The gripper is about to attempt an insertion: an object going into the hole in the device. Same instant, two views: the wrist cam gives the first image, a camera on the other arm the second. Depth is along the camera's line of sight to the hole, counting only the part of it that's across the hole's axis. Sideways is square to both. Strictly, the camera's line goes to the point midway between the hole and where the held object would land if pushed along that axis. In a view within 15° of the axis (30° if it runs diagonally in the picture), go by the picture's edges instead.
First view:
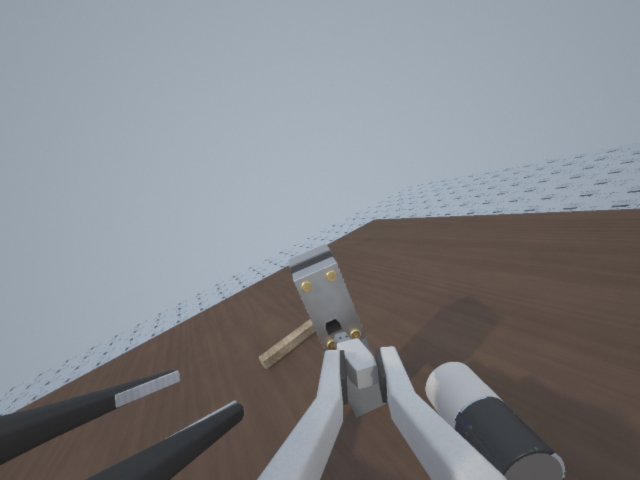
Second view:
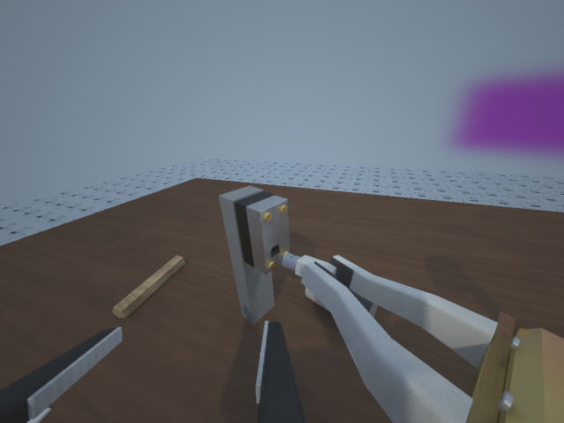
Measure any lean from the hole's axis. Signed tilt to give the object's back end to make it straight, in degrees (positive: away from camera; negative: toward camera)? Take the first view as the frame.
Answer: +2°
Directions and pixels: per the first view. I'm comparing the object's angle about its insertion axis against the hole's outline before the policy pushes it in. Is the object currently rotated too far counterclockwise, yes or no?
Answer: No.
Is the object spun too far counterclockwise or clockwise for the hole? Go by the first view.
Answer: Clockwise
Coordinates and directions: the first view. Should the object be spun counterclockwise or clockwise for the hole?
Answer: Counterclockwise
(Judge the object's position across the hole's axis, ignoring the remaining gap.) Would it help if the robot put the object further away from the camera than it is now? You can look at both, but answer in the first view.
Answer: No
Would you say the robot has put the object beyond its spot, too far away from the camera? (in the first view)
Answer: Yes
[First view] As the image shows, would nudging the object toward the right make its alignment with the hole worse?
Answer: Yes
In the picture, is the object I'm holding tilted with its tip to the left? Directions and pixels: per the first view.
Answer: Yes
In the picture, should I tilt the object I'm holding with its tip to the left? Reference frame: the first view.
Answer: No
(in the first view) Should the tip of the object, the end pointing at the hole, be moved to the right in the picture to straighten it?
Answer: Yes
